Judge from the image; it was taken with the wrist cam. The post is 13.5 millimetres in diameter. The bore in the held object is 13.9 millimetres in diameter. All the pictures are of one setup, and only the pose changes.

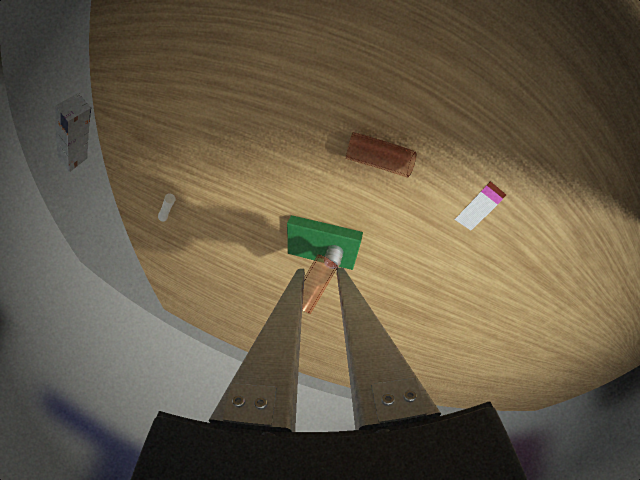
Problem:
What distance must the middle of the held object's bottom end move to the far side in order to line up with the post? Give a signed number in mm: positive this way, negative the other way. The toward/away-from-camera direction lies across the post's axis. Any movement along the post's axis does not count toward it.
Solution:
+12.8
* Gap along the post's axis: 7.8 mm

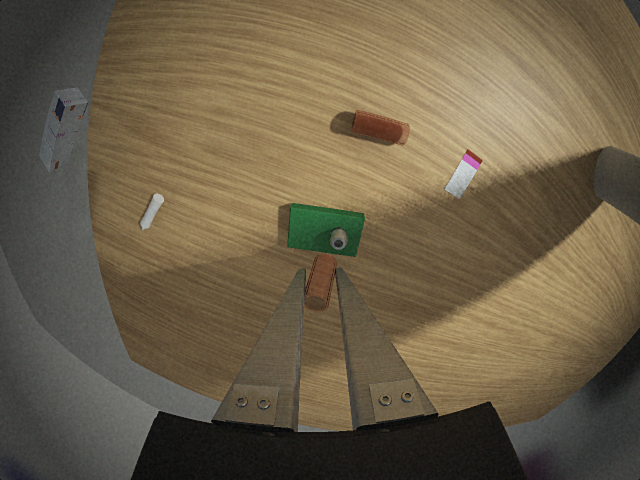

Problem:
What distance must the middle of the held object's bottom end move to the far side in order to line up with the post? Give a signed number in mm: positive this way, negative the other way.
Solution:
-8.4
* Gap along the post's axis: 13.0 mm

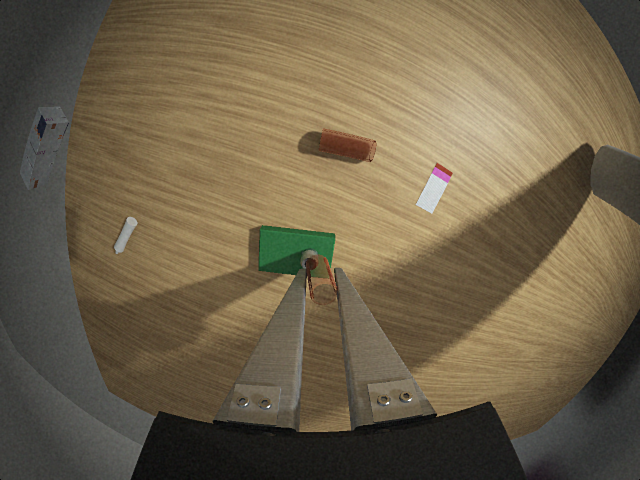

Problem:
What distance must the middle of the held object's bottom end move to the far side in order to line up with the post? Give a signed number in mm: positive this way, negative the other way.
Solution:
+0.4
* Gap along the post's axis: 1.0 mm

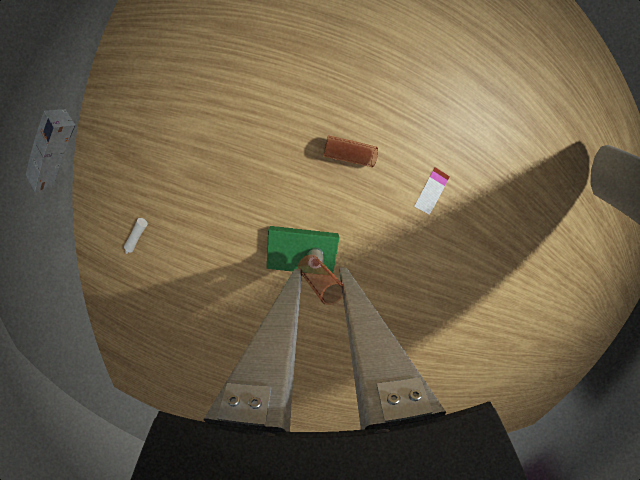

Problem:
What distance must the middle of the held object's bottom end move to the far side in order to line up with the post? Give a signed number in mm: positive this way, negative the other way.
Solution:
+5.8
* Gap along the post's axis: 14.0 mm

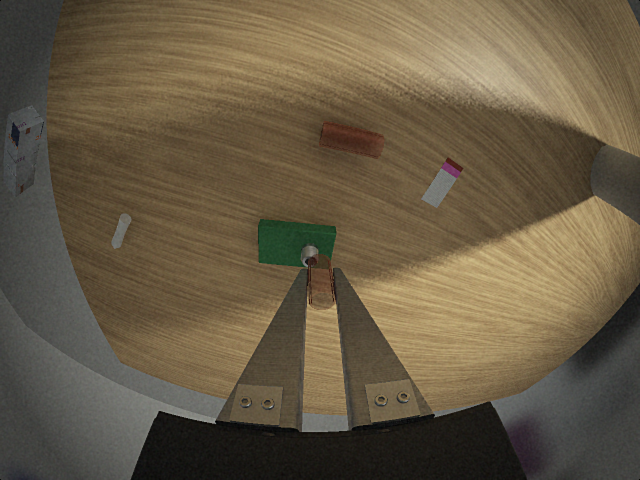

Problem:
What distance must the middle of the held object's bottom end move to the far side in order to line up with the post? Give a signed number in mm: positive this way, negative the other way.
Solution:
+0.4
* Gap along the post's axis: 1.8 mm

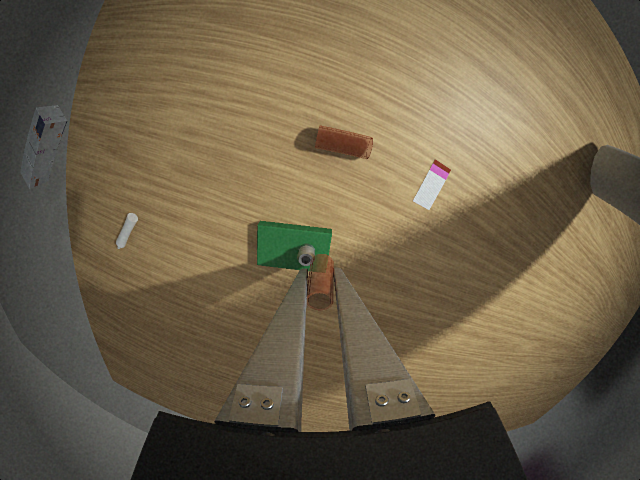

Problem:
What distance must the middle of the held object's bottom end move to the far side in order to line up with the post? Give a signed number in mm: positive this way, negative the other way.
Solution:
+1.4
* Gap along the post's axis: 5.7 mm

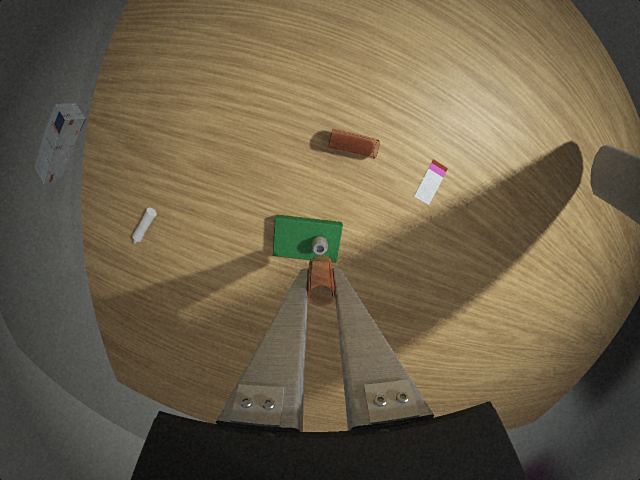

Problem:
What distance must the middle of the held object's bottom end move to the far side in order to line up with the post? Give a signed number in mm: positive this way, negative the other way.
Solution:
0.0
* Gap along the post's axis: 26.0 mm
